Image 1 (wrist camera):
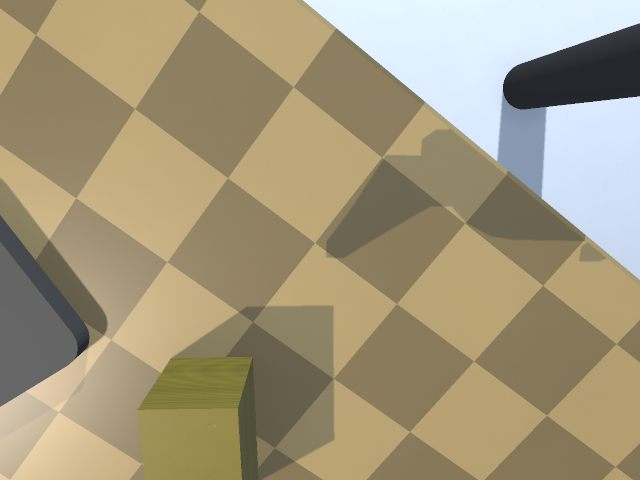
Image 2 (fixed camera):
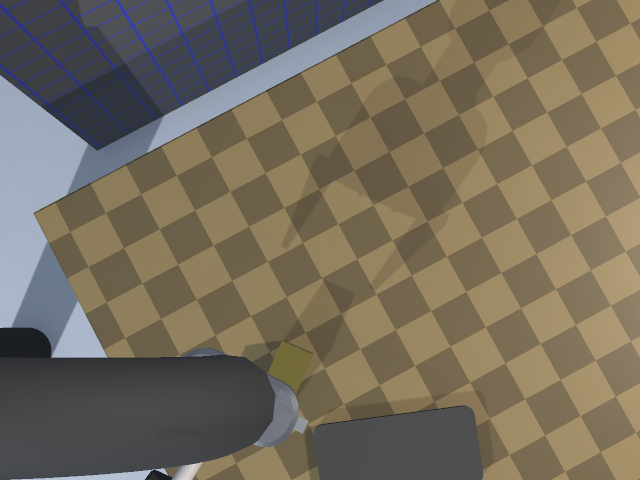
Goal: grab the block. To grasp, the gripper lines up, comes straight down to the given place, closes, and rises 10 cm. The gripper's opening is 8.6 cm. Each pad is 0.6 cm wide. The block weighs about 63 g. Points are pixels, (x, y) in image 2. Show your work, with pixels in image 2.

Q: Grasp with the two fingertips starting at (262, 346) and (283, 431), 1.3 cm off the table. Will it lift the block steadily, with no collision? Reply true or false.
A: Way in: clear.
The fingers overlap it by 2.3 cm from their tips.
They meet a corner or a slope.
That's too steep for friction to hold.
Answer: false
